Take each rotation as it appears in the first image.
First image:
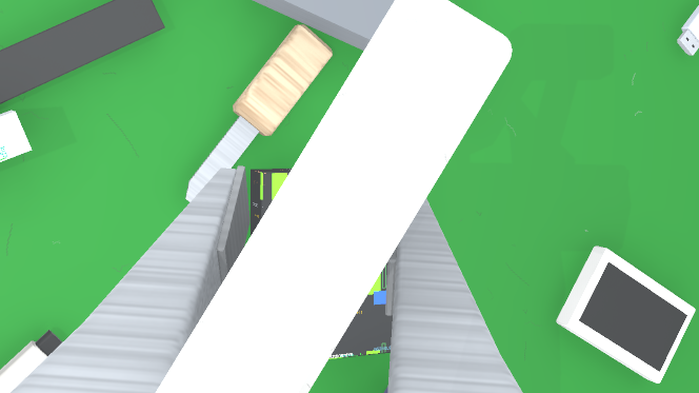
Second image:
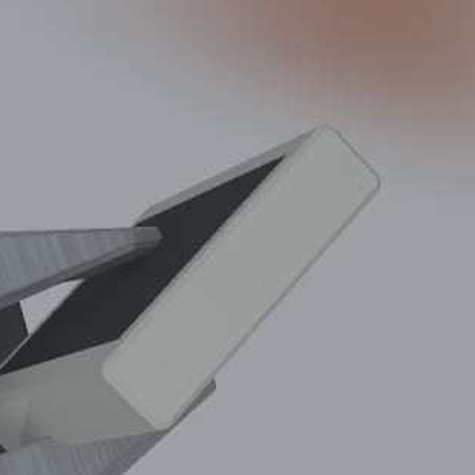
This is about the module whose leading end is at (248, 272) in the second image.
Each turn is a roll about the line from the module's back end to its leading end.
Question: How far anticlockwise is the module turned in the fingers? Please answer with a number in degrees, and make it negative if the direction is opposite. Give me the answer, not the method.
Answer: -27.7

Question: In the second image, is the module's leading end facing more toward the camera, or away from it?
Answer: toward
